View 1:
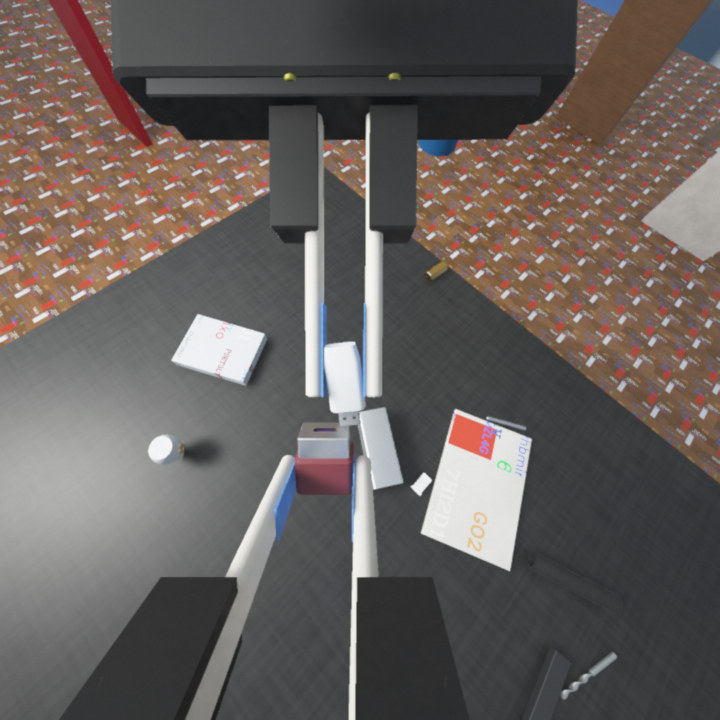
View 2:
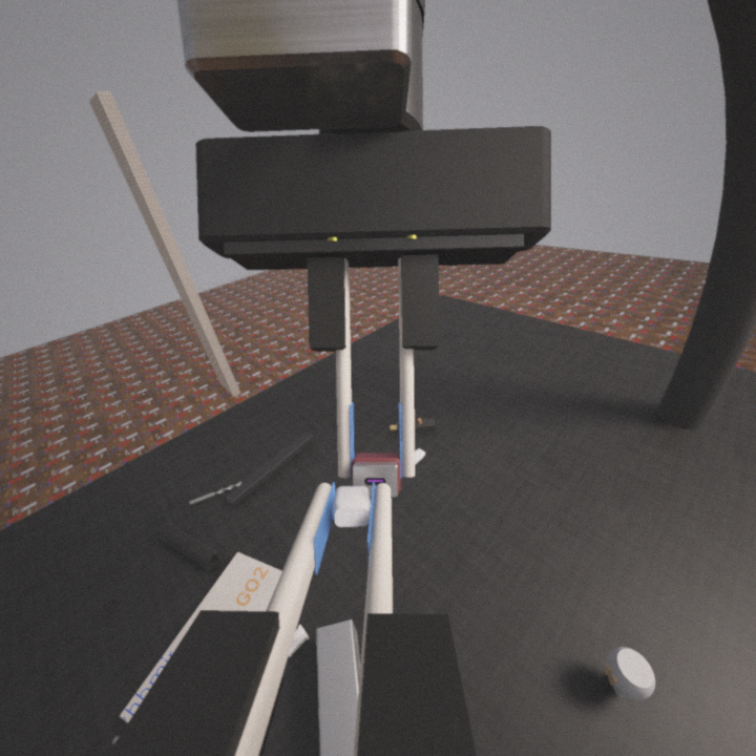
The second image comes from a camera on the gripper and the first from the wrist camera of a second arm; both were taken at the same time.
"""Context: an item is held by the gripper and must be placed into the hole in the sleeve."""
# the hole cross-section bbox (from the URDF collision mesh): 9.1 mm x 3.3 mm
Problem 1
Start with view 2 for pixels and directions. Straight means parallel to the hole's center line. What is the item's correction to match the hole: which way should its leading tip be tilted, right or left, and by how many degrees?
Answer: Right, 6 degrees
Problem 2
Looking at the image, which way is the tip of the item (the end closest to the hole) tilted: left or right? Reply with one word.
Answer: left
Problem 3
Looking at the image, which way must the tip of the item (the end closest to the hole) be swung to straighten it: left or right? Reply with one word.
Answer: right
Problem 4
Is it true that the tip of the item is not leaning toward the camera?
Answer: Yes
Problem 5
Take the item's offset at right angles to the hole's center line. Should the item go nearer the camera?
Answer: Yes
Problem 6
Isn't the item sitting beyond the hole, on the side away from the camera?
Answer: Yes
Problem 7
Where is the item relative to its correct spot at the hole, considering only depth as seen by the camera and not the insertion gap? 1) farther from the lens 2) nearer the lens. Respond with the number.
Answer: 1
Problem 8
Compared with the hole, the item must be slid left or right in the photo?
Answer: Right
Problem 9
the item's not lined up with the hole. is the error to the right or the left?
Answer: to the left
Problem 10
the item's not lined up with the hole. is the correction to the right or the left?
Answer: to the right
